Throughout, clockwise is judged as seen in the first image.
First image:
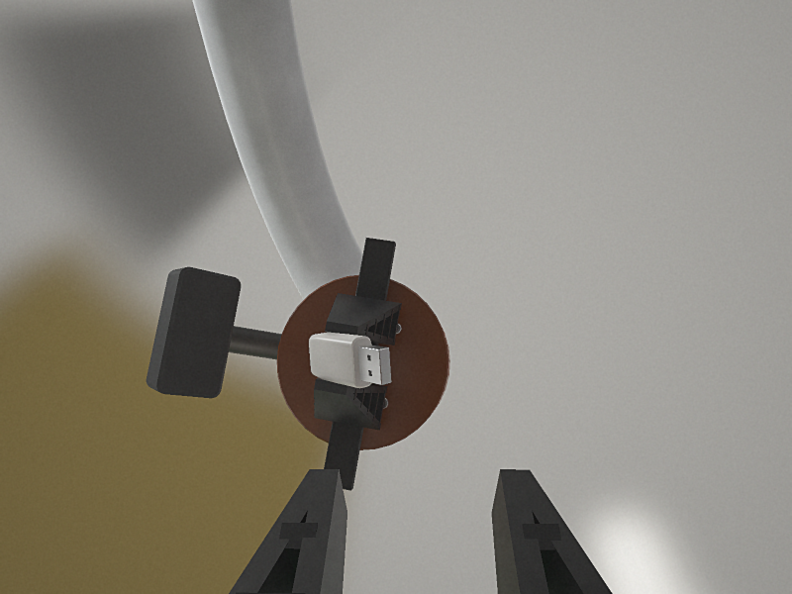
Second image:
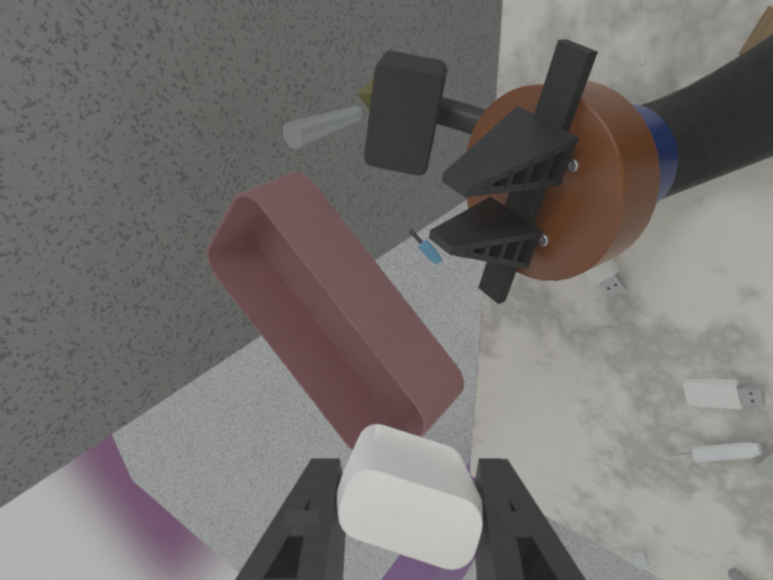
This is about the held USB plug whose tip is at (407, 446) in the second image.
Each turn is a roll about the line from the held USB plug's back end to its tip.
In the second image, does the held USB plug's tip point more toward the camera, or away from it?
Away

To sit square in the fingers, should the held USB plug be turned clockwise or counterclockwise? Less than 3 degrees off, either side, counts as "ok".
Clockwise

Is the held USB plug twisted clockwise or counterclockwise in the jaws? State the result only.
Counterclockwise
